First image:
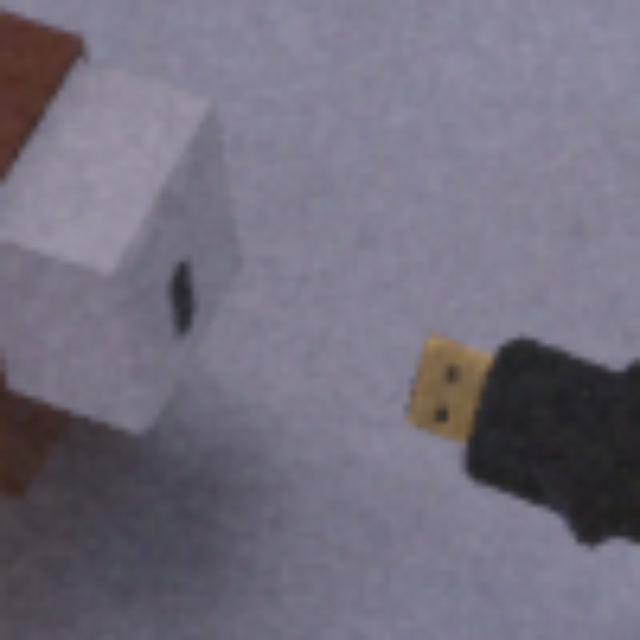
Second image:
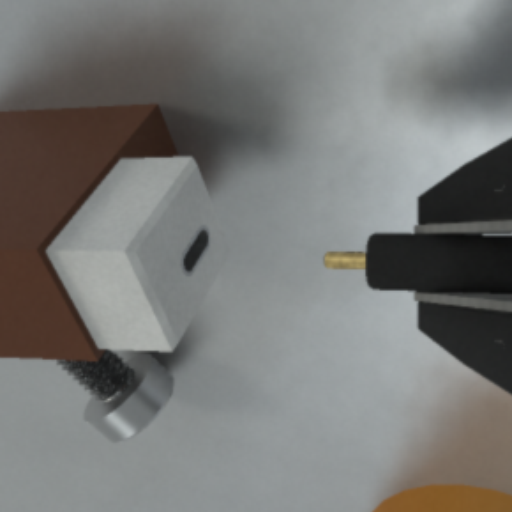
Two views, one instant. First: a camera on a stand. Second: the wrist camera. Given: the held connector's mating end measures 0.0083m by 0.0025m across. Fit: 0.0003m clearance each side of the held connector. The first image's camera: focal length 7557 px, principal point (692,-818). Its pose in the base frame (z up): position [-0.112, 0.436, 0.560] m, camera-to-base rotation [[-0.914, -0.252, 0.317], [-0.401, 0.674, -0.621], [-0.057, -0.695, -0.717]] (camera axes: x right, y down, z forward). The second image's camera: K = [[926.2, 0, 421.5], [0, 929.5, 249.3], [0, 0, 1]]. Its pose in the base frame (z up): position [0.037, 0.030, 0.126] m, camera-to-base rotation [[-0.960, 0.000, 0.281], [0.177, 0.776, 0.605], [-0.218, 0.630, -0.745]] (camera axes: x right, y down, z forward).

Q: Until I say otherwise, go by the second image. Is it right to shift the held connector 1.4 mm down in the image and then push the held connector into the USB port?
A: Not yet. That move goes the wrong way. Tilt the held connector's back end 2° towards the camera, pivoting on its leading end. Roll it 39° counterclockwise, as seen from its back end. Move the held connector 1.4 mm up in the image. Then push it straight in.
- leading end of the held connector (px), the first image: (418,377)
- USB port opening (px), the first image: (182,297)
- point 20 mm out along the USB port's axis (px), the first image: (389,367)
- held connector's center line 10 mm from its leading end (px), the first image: (522,417)
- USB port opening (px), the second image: (196,250)
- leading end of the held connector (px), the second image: (332,259)
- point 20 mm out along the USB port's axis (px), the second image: (313,250)
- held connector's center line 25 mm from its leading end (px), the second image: (498,263)
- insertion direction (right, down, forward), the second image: [-0.96, 0.00, 0.28]
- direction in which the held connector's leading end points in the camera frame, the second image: [-0.97, -0.02, 0.24]
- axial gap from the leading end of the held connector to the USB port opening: 23.2 mm
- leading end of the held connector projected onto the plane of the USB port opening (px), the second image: (194,259)
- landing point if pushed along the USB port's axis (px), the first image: (176,296)
